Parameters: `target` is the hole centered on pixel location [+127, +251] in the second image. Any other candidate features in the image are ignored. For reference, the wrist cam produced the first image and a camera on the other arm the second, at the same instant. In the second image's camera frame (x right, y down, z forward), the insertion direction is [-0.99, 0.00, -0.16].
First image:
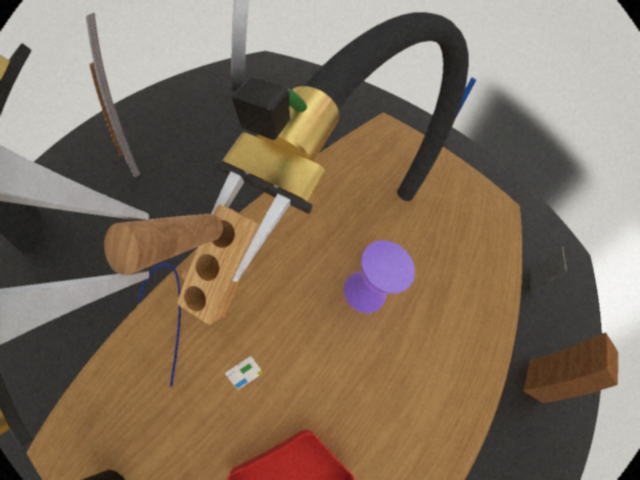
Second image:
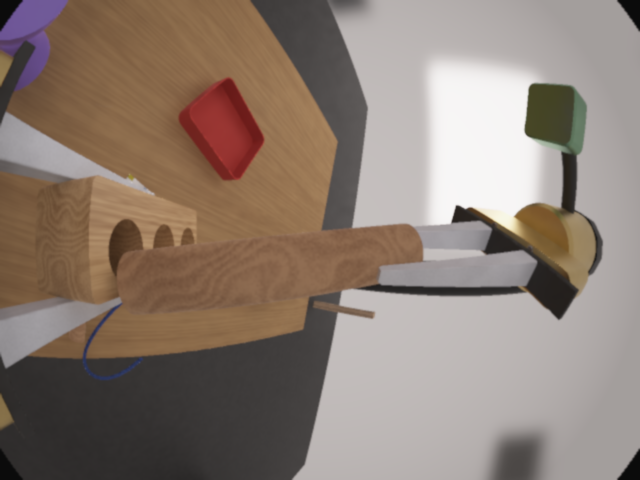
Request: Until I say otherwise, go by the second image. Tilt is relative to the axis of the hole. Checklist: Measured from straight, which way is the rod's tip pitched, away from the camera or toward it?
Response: The tip is pitched 6° toward the camera.
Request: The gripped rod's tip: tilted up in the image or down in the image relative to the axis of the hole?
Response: down
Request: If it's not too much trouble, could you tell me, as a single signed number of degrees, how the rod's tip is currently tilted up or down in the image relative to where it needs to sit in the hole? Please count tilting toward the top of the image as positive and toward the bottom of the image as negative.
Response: -7°
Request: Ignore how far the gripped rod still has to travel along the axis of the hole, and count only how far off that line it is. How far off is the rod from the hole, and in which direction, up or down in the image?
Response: 12.9 mm down
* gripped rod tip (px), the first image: (210, 227)
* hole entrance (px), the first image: (222, 234)
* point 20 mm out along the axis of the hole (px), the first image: (213, 232)
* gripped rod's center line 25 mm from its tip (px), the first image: (199, 230)
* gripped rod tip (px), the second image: (132, 283)
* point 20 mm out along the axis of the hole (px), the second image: (166, 251)
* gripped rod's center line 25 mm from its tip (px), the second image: (185, 278)
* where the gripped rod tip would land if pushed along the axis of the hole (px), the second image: (128, 282)
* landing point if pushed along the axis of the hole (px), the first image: (211, 227)
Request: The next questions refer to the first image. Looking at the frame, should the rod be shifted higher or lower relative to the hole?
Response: Lower
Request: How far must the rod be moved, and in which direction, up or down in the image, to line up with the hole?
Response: 4.5 mm down
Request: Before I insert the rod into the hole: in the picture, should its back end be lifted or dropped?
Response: Lifted
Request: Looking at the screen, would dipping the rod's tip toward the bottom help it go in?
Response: Yes
